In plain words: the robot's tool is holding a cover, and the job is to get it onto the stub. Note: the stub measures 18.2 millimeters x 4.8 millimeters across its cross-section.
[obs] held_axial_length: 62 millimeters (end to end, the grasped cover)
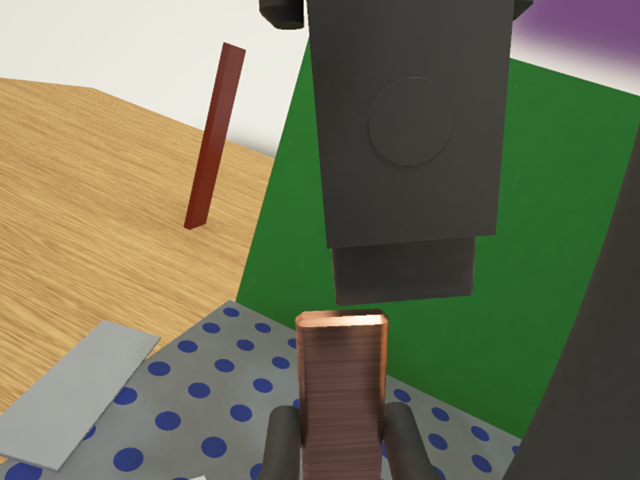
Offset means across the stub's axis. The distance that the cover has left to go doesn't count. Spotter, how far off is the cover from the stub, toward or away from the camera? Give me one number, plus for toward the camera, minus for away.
-10.8 mm

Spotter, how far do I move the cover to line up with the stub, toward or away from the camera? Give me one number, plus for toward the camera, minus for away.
+10.8 mm

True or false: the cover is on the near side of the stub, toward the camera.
False

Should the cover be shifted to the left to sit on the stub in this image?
Yes

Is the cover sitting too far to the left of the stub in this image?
No

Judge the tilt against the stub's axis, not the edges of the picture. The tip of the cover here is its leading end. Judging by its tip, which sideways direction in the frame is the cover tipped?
Right

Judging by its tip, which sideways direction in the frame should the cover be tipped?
Left

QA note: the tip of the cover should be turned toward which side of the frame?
Left

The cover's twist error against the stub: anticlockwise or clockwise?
The twist error is clockwise.

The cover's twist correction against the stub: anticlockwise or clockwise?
The twist correction is anticlockwise.

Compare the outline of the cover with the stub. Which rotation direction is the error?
Clockwise
